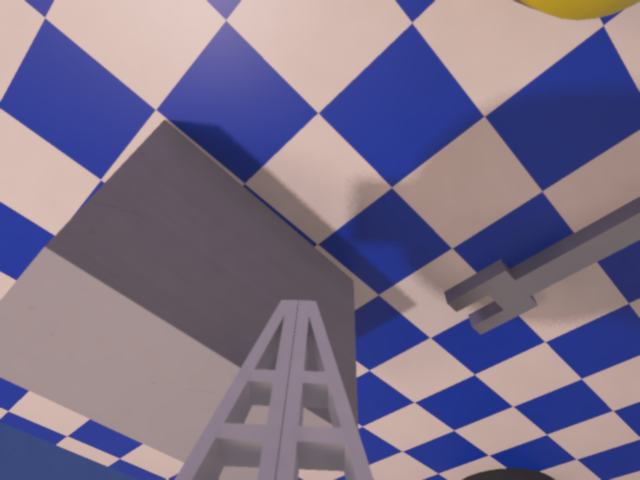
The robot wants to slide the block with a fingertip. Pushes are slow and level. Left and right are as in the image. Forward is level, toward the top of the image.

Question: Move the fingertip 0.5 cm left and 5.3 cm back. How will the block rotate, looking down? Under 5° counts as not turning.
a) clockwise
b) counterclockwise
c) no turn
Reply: a
